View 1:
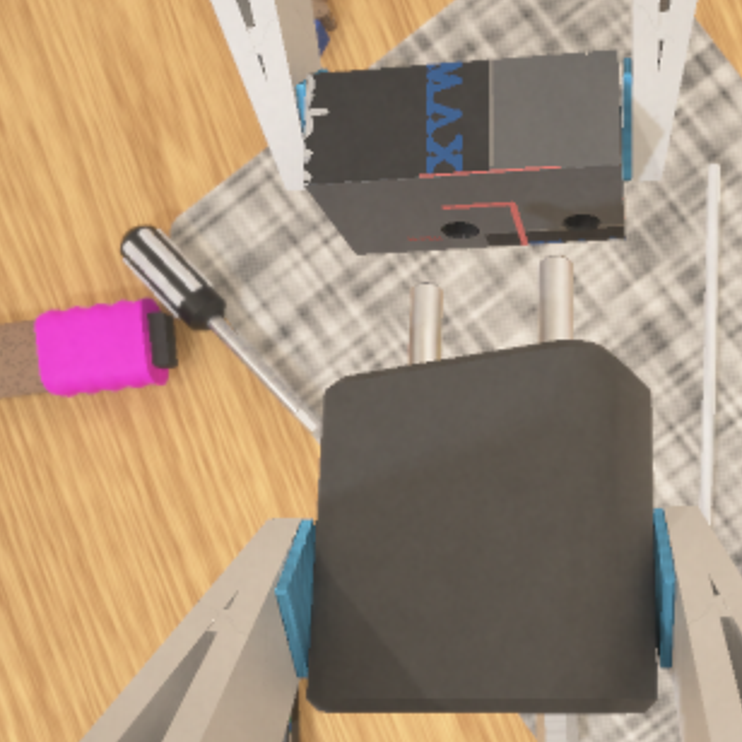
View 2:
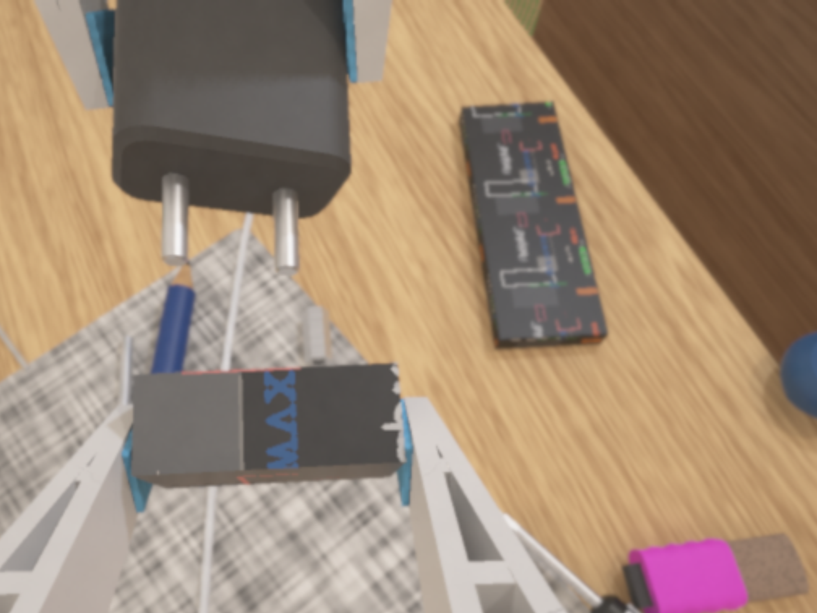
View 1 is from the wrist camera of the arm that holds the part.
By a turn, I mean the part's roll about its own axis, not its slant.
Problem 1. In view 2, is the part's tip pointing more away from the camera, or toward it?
Toward
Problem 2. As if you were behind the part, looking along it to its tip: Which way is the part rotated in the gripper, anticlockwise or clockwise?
Anticlockwise
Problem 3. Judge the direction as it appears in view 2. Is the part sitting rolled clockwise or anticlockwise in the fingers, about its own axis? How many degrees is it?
Clockwise, 23 degrees
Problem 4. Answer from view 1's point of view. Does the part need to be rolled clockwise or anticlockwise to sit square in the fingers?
Clockwise
